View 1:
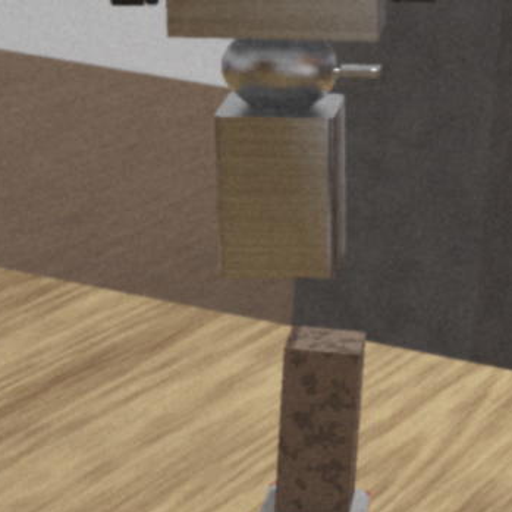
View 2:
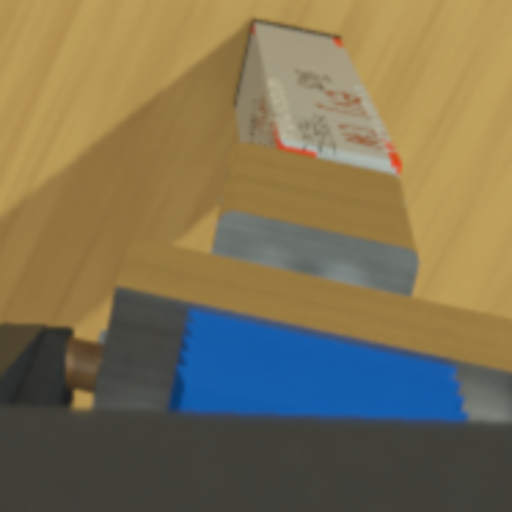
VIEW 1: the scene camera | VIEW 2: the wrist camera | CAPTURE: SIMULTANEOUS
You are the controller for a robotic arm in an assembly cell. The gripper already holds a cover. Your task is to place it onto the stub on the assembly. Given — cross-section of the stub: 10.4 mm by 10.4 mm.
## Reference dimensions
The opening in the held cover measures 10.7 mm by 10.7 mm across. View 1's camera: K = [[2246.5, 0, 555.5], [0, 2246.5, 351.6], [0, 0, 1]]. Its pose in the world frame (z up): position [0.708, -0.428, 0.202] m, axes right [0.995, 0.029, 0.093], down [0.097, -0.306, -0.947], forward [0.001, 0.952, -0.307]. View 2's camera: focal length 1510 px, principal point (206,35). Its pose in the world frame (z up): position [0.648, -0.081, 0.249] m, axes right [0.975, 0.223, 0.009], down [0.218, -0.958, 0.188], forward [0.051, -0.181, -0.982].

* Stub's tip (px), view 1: (325,339)
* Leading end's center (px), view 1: (283,262)
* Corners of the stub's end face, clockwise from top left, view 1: (292,325), (365,332), (359,354), (283,348)
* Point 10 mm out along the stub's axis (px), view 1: (330,271)
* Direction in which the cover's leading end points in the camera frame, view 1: [-0.02, 0.95, 0.31]
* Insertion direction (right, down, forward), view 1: [-0.09, 0.95, 0.31]
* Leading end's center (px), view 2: (300,238)
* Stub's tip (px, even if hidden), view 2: (349,285)
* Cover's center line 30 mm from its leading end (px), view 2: (299,361)
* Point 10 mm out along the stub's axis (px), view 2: (360,322)
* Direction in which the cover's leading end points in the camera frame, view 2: [0.06, -0.18, 0.98]
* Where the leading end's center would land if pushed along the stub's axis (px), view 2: (294,210)
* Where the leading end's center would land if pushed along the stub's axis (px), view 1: (280,321)
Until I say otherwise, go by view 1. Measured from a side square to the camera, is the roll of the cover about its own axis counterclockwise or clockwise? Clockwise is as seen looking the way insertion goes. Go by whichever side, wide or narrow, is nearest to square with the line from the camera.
Clockwise
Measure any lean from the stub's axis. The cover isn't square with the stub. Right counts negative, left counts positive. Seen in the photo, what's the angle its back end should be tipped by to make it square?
-4°
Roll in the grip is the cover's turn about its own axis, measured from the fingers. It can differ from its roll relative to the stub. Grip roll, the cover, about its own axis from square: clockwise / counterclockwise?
Clockwise
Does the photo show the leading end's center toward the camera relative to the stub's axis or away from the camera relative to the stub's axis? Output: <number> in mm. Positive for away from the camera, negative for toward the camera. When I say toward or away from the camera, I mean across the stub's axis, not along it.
7.2
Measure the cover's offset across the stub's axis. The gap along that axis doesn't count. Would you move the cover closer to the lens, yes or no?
Yes
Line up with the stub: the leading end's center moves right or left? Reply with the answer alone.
Right
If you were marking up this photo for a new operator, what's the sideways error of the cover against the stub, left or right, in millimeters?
Left, 6.5 mm
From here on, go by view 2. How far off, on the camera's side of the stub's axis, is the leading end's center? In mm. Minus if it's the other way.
9.0
